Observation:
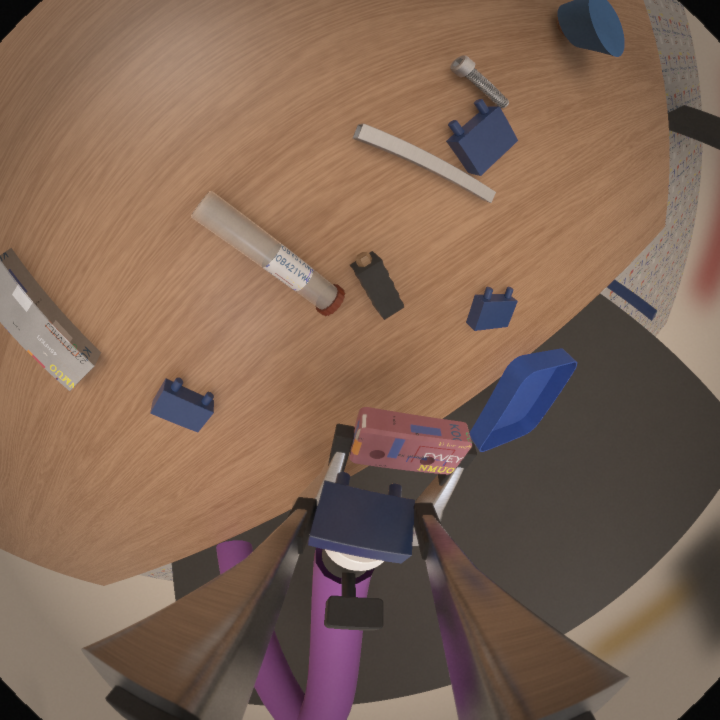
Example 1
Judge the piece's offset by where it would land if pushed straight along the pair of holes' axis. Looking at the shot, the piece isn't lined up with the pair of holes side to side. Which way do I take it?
Right
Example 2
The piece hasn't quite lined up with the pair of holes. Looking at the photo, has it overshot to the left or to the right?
It has overshot to the left.
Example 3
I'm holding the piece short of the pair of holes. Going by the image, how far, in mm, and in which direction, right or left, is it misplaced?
17.5 mm, left
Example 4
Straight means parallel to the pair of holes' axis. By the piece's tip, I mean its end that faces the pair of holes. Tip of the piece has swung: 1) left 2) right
2
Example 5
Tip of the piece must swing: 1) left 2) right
1
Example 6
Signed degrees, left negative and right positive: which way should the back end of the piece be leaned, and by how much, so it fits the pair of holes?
+5°
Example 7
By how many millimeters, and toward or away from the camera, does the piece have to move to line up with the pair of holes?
6.1 mm toward the camera.
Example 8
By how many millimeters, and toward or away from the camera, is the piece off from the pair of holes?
6.1 mm away from the camera.
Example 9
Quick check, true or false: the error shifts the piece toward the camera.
False
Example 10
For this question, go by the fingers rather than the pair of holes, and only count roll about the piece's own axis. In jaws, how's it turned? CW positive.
+11°
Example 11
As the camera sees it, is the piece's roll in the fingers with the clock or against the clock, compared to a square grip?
with the clock
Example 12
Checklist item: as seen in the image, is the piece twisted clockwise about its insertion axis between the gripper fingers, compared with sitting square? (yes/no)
Yes
